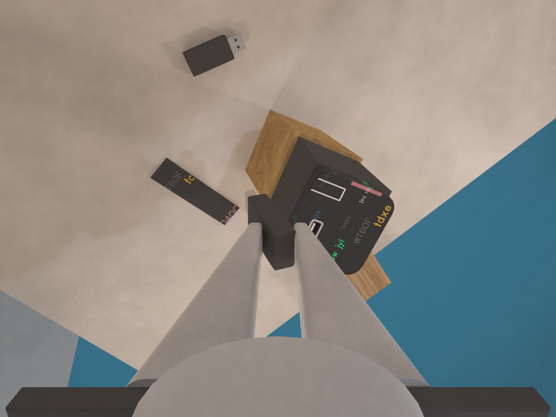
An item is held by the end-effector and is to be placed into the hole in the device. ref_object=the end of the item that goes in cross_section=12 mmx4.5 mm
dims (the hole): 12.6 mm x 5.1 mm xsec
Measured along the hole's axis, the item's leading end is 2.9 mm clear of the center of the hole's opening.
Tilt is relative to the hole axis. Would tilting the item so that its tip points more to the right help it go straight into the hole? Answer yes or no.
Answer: yes
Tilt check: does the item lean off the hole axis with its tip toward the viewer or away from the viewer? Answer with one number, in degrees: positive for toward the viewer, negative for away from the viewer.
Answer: 12
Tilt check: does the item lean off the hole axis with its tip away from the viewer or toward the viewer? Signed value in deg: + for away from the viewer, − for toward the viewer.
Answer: -12
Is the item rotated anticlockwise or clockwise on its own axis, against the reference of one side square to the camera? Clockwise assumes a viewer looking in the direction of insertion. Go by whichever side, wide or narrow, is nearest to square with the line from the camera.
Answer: Clockwise
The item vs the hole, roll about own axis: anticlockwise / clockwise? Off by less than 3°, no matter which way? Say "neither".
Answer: Anticlockwise
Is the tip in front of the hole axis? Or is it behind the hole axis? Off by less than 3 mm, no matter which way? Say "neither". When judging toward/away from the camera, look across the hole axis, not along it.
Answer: In front
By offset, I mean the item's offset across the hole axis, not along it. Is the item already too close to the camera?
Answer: Yes
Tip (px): (249, 200)
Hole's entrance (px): (312, 231)
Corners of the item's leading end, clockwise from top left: (244, 190), (253, 189), (253, 209), (245, 210)
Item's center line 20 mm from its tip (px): (262, 219)
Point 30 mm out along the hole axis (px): (323, 258)
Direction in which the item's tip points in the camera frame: [-0.38, -0.47, 0.80]
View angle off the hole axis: 28°
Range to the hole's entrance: 21.0 cm
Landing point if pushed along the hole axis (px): (249, 198)
